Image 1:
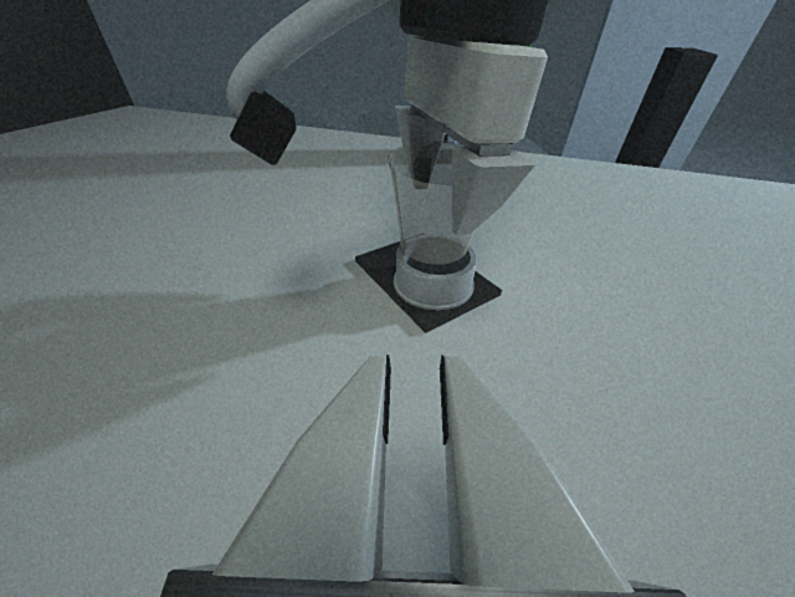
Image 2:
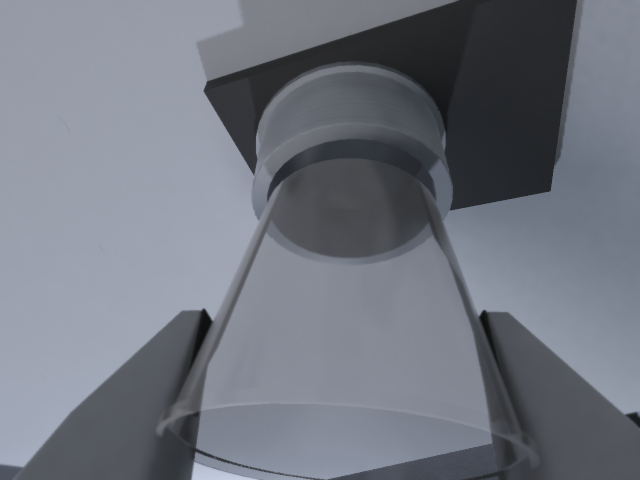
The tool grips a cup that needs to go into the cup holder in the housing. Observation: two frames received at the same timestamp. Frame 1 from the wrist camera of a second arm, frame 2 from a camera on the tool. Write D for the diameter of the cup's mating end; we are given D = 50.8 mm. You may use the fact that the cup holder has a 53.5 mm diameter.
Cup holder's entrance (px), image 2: (350, 208)
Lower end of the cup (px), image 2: (350, 225)
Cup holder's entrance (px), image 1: (436, 254)
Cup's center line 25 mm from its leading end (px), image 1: (437, 214)
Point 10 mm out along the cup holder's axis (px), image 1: (437, 243)
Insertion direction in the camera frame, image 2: [0.03, -0.77, 0.63]
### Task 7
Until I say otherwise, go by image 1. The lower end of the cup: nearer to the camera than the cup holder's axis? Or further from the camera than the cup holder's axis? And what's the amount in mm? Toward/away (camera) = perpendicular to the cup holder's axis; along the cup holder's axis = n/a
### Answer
1.5 mm nearer
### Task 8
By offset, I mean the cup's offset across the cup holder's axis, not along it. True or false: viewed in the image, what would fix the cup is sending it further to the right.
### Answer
True
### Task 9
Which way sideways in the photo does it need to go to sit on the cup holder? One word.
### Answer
right
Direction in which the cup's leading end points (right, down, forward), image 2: [0.08, -0.77, 0.63]
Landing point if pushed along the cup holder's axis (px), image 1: (432, 255)
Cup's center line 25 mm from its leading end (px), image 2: (347, 297)
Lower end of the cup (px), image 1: (433, 243)
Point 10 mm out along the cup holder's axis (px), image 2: (351, 231)
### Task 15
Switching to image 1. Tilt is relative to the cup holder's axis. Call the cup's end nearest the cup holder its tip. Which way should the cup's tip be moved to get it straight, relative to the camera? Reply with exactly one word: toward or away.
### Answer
toward
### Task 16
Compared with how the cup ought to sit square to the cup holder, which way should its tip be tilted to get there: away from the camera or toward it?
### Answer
Toward it
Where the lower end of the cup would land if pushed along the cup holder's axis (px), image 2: (350, 201)
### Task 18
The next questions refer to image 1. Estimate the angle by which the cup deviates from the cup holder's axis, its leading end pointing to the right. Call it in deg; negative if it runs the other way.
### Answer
-1
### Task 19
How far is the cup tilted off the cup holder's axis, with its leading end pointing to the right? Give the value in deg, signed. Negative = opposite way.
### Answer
-1
